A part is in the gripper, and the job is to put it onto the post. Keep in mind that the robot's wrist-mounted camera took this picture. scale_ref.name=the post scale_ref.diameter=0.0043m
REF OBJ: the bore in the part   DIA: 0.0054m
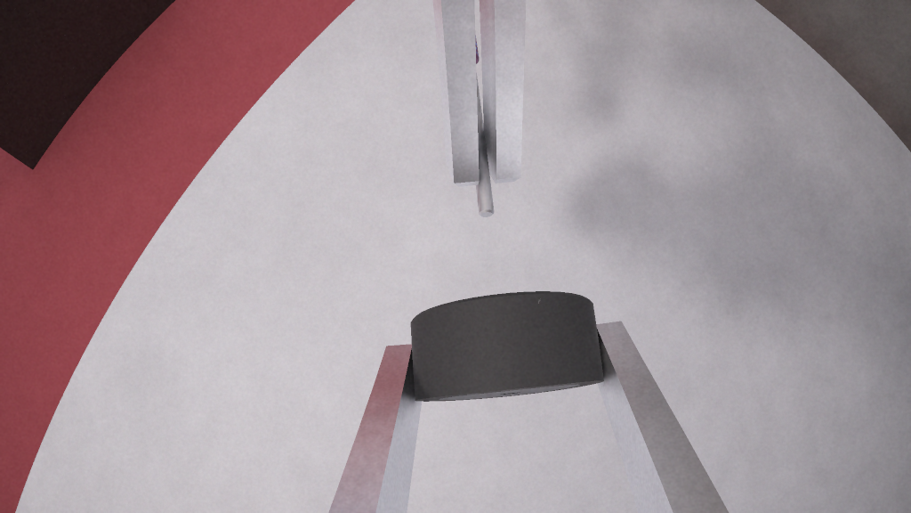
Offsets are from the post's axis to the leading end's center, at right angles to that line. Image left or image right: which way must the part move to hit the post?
Image left

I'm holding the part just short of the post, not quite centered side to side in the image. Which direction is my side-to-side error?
Rightward.
